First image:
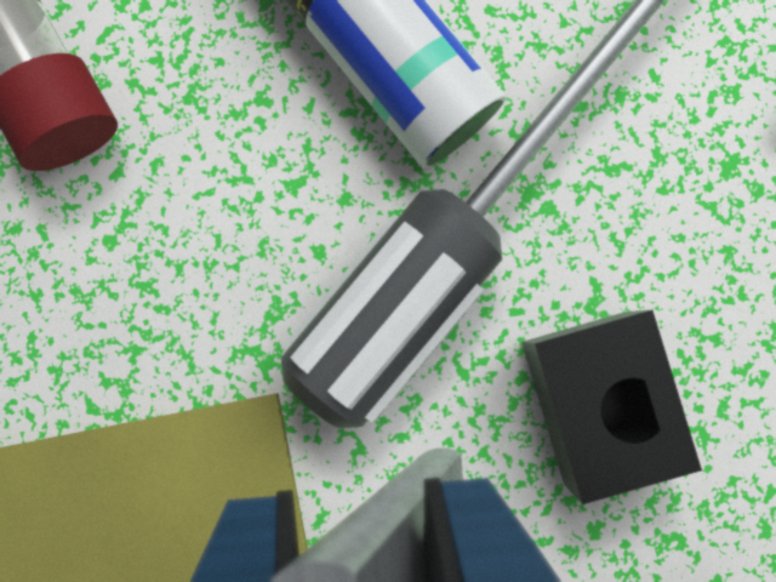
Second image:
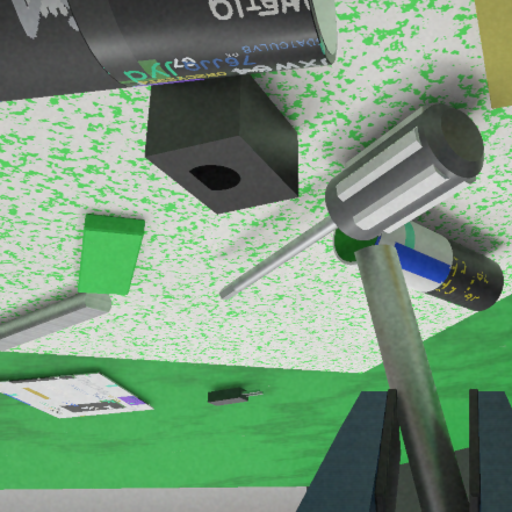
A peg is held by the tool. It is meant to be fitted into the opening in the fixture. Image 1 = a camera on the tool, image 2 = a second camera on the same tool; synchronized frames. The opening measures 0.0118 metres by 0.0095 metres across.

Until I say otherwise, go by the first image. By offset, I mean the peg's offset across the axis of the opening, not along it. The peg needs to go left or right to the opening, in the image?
Right
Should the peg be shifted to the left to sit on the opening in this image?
No
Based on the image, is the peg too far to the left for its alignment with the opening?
Yes
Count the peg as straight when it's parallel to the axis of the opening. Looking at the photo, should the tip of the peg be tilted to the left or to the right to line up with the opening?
To the left.
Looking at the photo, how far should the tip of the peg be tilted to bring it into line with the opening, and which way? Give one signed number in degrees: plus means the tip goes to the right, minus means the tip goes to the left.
-10°
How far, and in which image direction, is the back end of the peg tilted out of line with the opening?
10° to the left
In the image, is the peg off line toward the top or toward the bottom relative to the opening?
Toward the bottom
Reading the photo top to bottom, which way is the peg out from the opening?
Toward the bottom
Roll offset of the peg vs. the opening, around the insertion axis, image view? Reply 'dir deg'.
cw 12
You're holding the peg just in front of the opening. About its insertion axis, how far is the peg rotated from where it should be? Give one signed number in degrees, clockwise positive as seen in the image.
+12°
